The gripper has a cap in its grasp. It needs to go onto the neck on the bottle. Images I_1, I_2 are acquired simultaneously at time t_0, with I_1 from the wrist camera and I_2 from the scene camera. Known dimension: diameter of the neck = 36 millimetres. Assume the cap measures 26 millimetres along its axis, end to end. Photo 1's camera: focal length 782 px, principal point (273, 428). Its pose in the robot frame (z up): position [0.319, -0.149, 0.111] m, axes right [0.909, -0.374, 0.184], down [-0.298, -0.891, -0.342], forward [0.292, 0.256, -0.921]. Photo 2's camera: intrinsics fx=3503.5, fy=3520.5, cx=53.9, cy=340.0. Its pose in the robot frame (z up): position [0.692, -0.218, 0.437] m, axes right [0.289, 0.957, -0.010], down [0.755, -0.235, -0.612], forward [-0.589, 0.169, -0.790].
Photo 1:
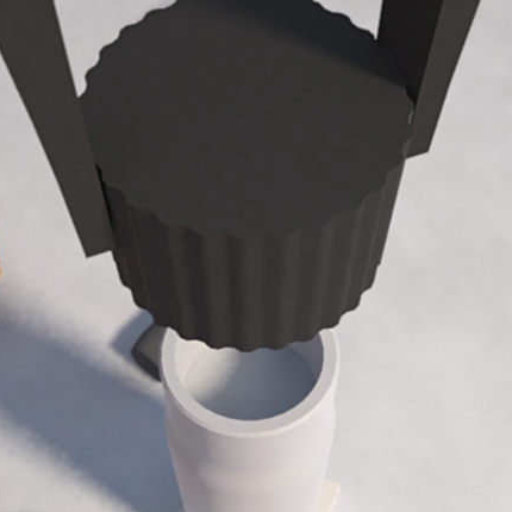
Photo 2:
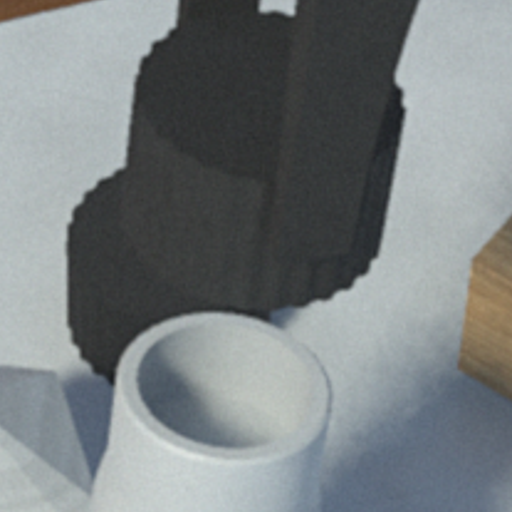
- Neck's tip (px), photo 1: (249, 353)
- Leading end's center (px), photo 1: (247, 234)
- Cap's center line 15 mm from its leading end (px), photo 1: (247, 165)
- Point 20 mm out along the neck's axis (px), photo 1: (248, 295)
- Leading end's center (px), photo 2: (251, 220)
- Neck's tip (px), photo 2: (225, 384)
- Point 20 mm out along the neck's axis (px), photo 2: (238, 296)
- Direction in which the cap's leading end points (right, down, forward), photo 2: [-0.08, 0.72, 0.69]
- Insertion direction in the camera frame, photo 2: [-0.08, 0.72, 0.69]
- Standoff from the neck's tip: 36 mm
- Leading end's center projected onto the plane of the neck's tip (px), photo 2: (225, 384)
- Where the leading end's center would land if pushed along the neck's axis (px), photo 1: (249, 352)
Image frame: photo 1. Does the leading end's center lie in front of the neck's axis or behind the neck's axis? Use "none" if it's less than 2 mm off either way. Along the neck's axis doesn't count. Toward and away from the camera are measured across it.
none
